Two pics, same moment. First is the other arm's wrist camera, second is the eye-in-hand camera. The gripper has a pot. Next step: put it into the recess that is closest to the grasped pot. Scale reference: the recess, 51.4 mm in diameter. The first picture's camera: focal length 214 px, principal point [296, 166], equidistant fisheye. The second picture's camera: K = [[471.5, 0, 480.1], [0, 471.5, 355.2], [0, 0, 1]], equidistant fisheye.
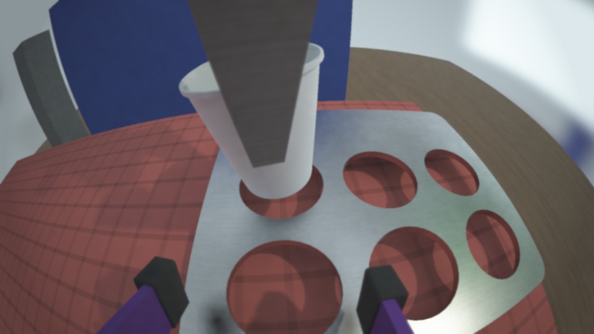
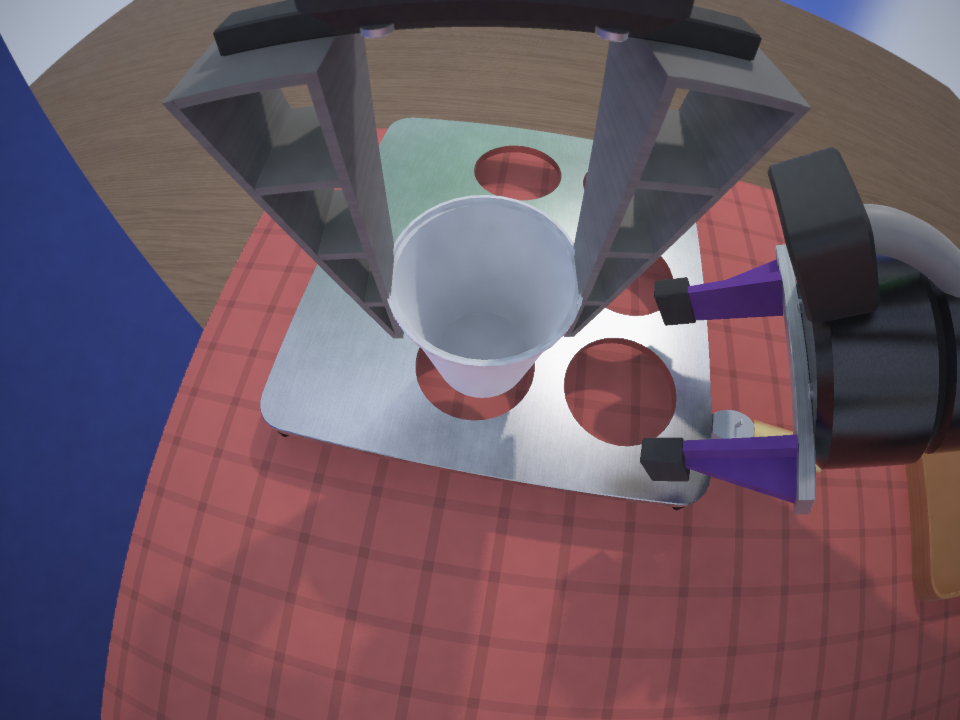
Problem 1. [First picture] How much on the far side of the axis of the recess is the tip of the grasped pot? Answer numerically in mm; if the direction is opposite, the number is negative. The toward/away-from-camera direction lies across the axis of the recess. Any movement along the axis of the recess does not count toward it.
-3.1
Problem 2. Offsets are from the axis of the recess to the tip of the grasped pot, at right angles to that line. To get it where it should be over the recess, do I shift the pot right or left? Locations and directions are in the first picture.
right
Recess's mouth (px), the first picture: [280, 182]
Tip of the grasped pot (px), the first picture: [277, 171]
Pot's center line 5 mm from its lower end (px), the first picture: [275, 165]
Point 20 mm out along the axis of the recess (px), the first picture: [278, 157]
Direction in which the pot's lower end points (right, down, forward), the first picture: [0.13, 0.71, 0.70]
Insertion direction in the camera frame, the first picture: [0.02, 0.73, 0.68]
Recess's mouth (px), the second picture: [475, 363]
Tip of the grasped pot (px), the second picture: [482, 353]
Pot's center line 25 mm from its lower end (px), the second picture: [483, 326]
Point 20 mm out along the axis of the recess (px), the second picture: [475, 340]
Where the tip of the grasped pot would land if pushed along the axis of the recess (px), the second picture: [481, 367]
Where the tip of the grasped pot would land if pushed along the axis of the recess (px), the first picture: [279, 186]
